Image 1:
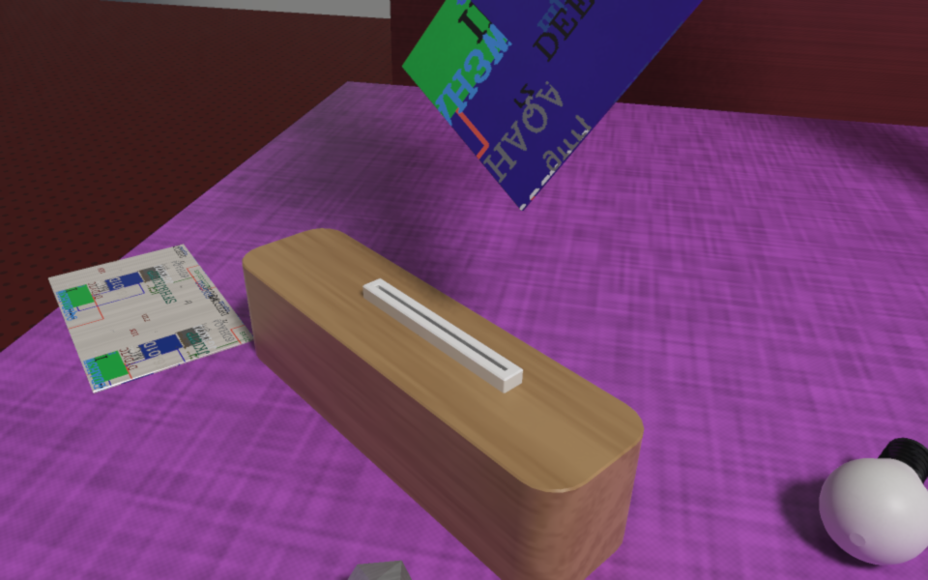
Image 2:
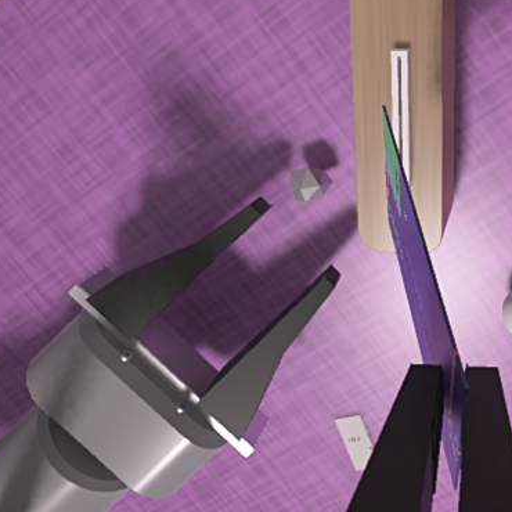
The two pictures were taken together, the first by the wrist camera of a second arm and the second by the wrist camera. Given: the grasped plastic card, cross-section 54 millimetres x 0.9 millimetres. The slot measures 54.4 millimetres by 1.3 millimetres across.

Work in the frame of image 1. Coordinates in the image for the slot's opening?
[436, 323]
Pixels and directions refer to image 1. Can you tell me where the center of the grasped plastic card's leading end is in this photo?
[458, 134]
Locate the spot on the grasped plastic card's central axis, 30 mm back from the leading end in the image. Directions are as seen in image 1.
[534, 32]
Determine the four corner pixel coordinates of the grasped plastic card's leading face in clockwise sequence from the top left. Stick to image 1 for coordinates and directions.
[404, 70], [406, 70], [519, 207], [517, 206]
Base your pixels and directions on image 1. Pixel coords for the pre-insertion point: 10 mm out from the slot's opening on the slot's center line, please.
[436, 292]
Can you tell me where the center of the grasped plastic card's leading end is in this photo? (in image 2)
[386, 168]
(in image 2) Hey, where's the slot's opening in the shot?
[400, 121]
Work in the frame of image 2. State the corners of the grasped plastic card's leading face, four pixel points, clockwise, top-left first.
[382, 108], [385, 107], [390, 218], [388, 219]
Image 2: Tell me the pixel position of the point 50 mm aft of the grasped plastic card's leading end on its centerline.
[422, 301]
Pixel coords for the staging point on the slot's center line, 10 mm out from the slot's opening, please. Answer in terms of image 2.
[394, 128]
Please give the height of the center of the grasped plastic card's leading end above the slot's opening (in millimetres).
52.4 mm
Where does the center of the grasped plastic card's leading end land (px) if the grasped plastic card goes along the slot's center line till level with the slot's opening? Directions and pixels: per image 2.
[417, 122]
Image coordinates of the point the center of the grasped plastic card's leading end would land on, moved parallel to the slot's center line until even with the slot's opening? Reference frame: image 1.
[456, 313]
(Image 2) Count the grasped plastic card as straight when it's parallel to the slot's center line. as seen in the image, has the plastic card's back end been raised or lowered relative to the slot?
it's been lowered.
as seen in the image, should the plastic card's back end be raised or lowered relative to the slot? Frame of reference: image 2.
it should be raised.
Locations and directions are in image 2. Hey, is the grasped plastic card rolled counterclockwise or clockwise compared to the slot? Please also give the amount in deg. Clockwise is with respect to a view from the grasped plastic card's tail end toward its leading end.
0°
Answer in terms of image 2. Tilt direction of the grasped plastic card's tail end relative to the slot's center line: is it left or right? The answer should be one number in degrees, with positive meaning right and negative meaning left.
+23
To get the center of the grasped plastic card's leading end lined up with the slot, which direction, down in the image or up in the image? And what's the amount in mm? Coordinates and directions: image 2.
0.0 mm
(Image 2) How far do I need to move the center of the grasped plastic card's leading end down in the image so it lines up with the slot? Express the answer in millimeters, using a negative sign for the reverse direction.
0.0
